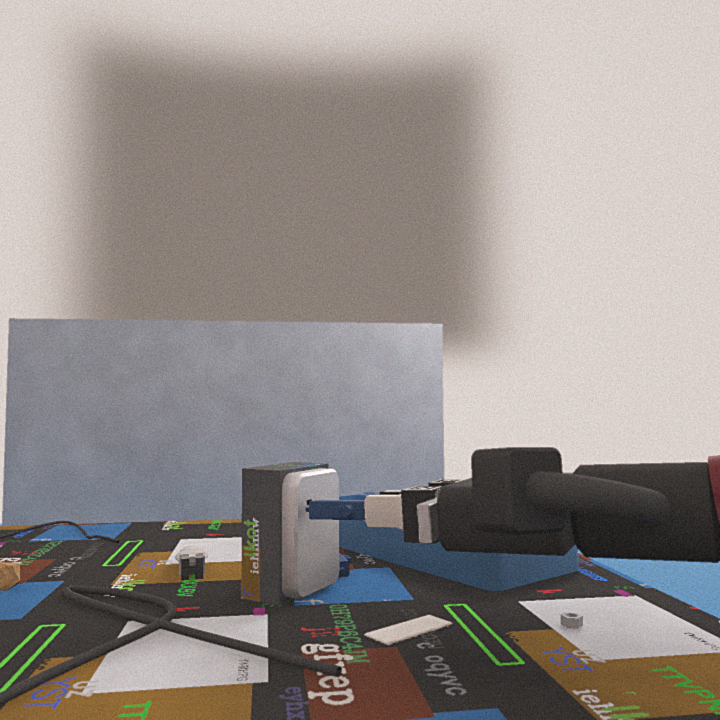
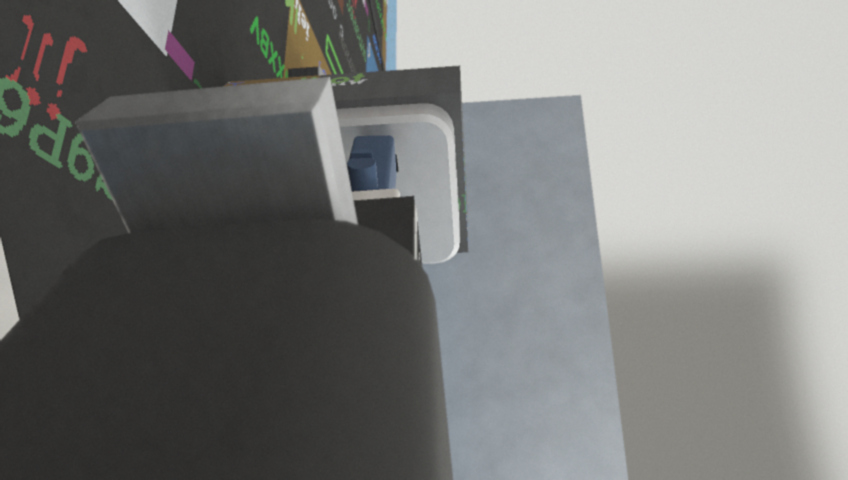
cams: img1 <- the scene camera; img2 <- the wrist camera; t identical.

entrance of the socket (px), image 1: [309, 502]
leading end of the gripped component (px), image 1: [307, 509]
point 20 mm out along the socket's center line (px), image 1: [338, 504]
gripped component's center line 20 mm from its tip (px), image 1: [337, 509]
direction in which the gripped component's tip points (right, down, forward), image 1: [-0.88, 0.10, 0.46]
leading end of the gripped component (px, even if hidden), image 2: [376, 150]
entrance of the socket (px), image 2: [392, 163]
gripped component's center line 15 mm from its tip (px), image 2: [372, 176]
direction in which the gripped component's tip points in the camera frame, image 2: [0.00, -0.57, 0.82]
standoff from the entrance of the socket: 2.3 mm
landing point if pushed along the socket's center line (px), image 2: [378, 146]
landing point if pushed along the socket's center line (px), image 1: [304, 509]

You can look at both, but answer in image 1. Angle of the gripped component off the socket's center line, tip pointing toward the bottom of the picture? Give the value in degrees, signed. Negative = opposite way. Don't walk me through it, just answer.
3.7

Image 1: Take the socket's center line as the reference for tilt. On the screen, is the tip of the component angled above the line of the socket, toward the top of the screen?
No

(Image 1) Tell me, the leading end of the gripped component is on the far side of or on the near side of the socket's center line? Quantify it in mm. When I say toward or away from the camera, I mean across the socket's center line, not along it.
4.4 mm to the near side

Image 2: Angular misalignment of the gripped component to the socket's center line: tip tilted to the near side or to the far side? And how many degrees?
0.5° to the near side
